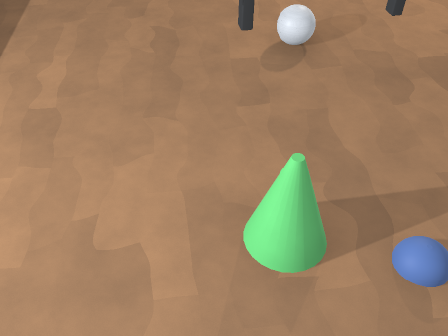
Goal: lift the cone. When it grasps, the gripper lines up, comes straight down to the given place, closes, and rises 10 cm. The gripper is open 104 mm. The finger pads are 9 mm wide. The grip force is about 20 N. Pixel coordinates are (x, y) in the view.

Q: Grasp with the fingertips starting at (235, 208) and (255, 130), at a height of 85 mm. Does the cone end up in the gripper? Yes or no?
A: No
